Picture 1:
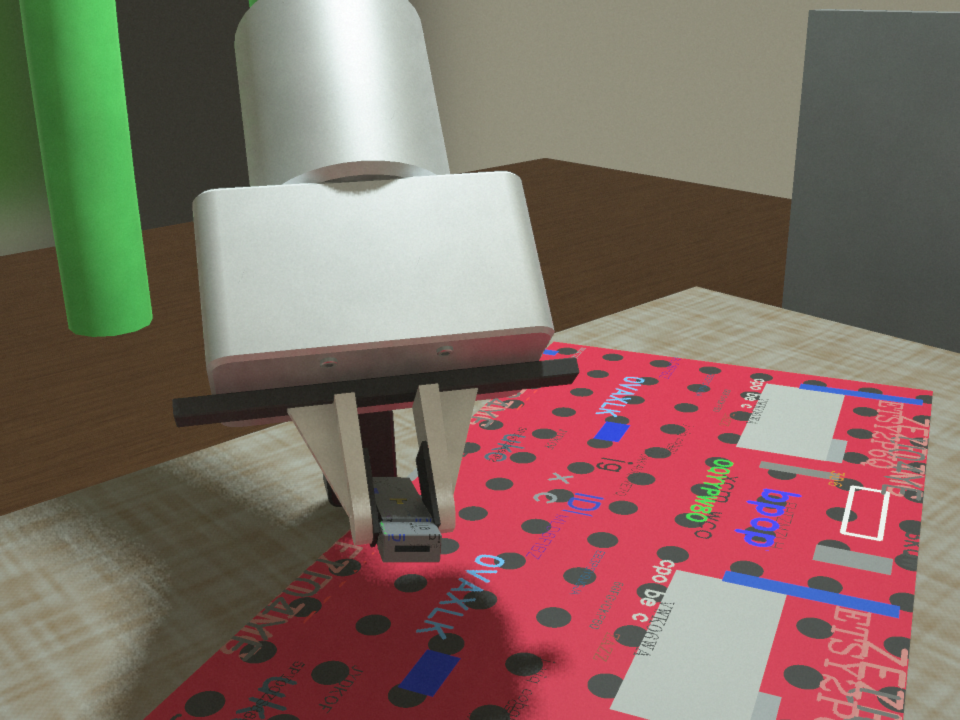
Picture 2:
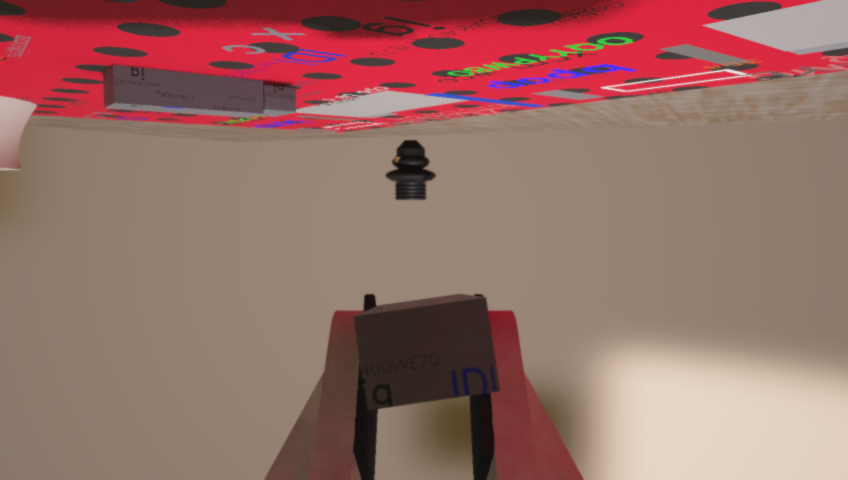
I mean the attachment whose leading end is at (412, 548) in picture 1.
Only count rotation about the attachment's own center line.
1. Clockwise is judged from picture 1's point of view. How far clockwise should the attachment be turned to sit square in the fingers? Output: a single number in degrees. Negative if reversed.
-8
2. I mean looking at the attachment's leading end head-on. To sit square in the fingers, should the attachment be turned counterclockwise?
yes
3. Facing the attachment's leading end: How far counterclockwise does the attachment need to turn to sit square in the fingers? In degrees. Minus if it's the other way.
+8
